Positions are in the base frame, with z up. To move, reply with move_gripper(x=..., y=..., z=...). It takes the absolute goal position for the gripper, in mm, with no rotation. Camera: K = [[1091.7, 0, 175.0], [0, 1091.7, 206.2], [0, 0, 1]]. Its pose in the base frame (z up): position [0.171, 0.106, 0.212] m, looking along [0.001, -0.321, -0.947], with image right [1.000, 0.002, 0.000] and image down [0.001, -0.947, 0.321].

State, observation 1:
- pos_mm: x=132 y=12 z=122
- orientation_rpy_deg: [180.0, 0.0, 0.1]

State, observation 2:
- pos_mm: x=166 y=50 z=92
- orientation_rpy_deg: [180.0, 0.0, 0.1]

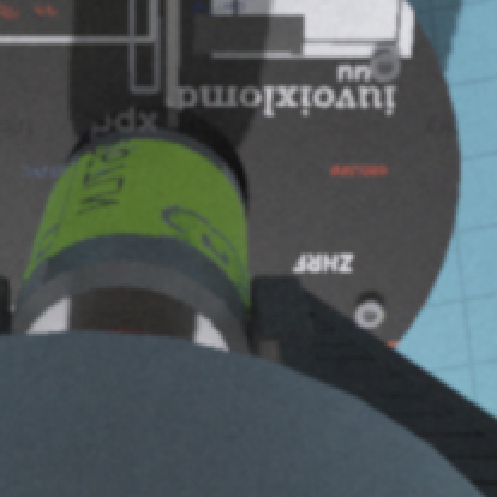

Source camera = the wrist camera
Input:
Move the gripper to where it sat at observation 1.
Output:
move_gripper(x=132, y=12, z=122)
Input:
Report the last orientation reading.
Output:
[180.0, 0.0, 0.1]
